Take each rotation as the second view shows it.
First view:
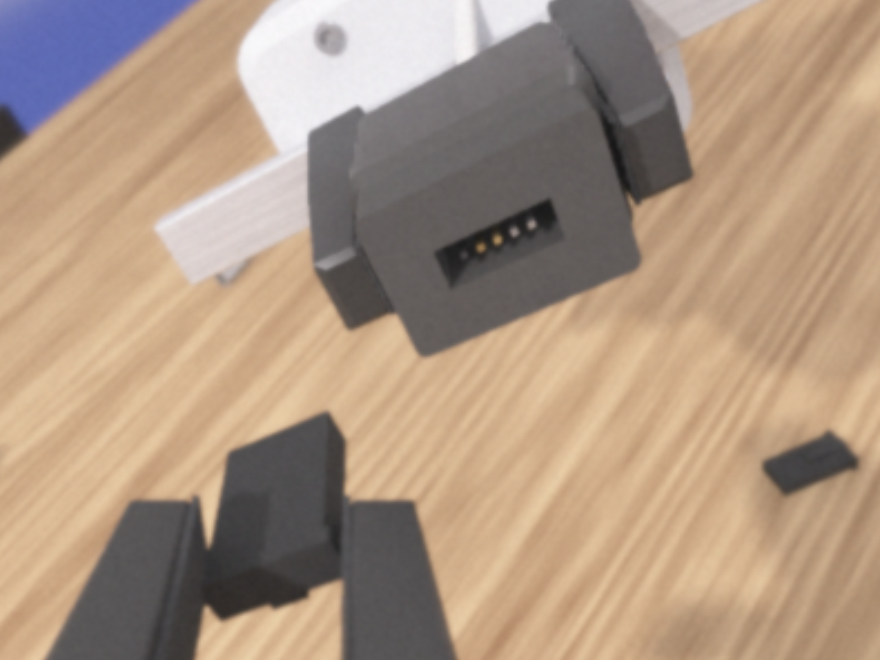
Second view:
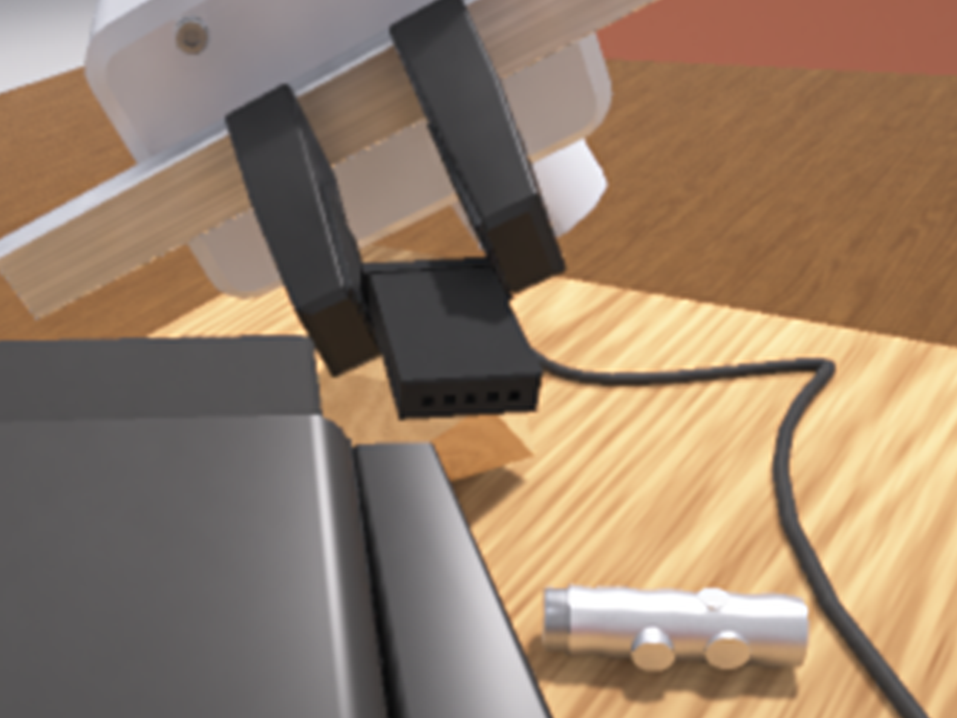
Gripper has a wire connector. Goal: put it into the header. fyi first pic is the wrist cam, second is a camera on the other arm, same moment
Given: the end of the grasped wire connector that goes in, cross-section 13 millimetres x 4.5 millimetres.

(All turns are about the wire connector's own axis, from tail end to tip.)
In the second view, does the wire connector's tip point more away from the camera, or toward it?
Toward
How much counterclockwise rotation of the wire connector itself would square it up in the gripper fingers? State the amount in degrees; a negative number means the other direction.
+26
